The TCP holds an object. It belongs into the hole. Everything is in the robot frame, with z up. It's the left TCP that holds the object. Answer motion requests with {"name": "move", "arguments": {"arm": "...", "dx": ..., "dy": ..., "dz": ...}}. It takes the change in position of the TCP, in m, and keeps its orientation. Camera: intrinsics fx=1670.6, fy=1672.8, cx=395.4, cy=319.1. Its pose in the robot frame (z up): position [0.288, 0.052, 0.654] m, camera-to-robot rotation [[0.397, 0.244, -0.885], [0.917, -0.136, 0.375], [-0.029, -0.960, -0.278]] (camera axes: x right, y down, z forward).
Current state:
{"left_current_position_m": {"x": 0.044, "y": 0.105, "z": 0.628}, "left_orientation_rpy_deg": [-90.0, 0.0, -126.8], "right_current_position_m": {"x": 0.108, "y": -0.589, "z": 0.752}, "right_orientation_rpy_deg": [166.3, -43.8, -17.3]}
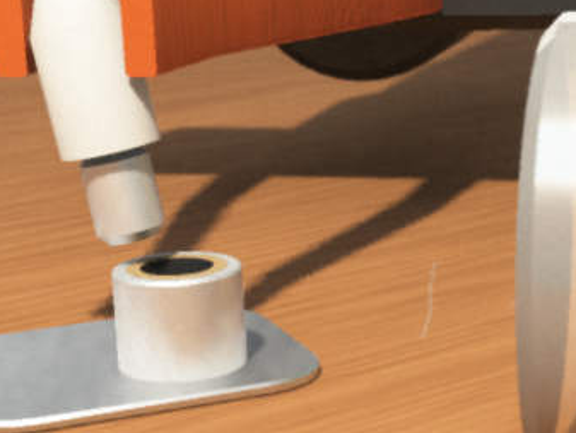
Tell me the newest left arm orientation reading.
[-90.0, 0.0, -126.8]
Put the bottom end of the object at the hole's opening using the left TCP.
{"name": "move", "arguments": {"arm": "left", "dx": 0.006, "dy": 0.005, "dz": -0.004}}
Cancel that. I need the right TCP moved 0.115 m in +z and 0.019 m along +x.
{"name": "move", "arguments": {"arm": "right", "dx": 0.019, "dy": 0.000, "dz": 0.115}}
